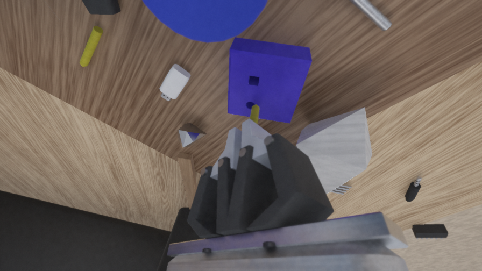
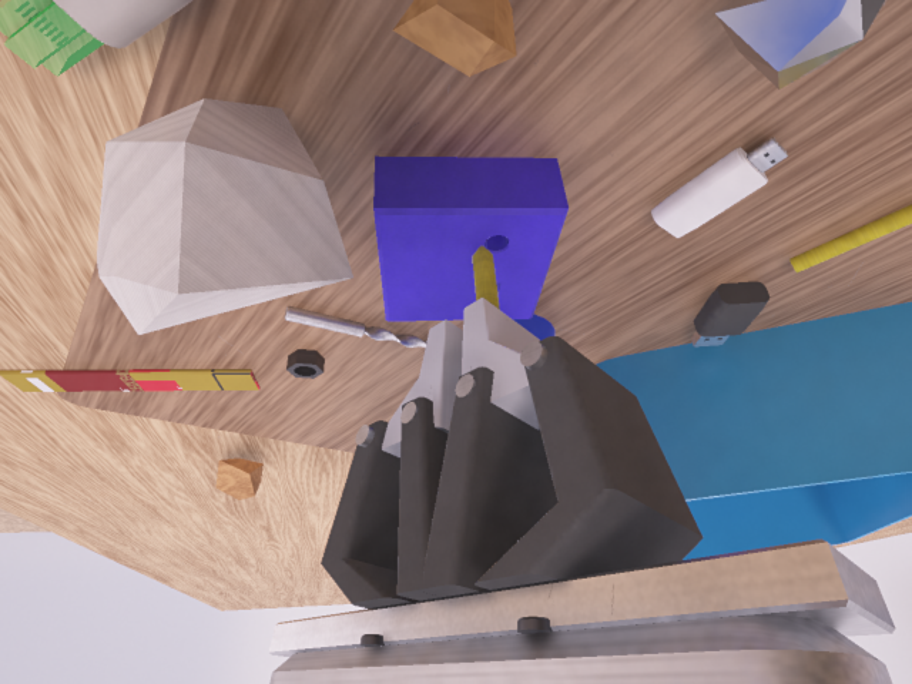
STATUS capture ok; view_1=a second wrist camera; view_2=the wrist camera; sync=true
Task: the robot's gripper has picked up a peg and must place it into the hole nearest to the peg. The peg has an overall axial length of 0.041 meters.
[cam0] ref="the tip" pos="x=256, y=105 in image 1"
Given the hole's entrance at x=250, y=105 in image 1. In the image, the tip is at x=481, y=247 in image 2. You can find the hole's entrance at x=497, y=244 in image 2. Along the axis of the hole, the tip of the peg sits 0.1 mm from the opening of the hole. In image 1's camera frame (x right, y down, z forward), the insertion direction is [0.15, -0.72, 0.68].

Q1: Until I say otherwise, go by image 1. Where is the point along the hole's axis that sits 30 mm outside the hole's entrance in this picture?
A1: x=244, y=136
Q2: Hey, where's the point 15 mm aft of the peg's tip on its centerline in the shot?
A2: x=253, y=119
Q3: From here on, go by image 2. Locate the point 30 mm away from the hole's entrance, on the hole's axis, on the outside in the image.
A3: x=510, y=344
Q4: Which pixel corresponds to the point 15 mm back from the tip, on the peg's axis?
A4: x=486, y=294
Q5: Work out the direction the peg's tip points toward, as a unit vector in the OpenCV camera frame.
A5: [-0.06, -0.86, 0.51]
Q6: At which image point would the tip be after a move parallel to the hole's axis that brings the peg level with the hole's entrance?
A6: x=481, y=247
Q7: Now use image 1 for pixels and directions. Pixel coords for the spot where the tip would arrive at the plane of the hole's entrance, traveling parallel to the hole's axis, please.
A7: x=256, y=105
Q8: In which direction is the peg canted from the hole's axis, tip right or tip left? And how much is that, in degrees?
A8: 0 degrees
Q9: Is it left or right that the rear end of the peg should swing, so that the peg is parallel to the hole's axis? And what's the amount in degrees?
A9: 0 degrees
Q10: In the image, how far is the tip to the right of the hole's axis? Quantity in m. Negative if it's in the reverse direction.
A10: 0.004
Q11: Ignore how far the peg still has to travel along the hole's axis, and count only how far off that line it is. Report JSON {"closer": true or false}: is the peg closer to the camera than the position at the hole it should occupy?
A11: {"closer": true}
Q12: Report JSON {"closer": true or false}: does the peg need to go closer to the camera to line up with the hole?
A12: {"closer": false}
